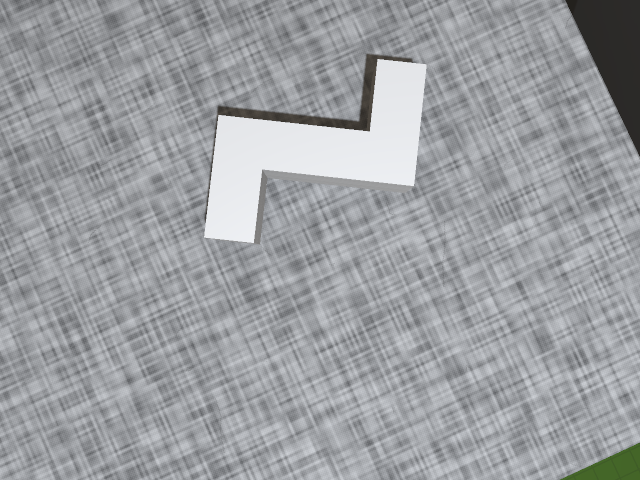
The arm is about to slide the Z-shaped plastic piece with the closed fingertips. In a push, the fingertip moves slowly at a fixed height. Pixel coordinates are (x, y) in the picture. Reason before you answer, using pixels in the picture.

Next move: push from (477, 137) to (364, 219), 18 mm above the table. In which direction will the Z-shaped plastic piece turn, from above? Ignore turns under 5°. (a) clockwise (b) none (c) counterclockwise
Center of mass: (316, 155)
Looking along the push, its line passes 45 mm left of the center of mass.
Pushing on the left turns it clockwise.
Answer: a
